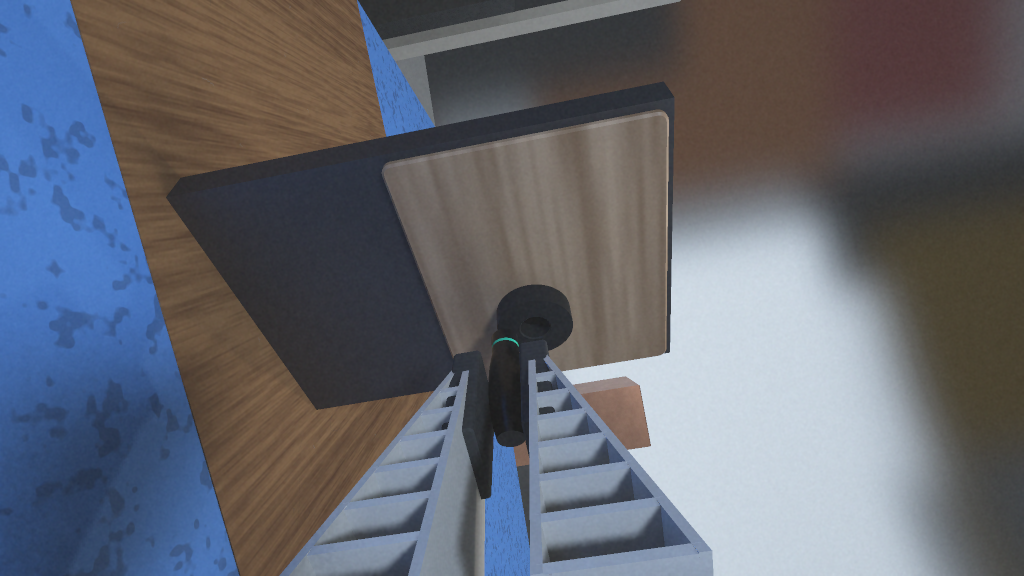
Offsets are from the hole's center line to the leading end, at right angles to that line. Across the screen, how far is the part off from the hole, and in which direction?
9 mm to the left
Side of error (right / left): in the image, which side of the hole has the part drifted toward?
Left
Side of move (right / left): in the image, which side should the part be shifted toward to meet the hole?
Right
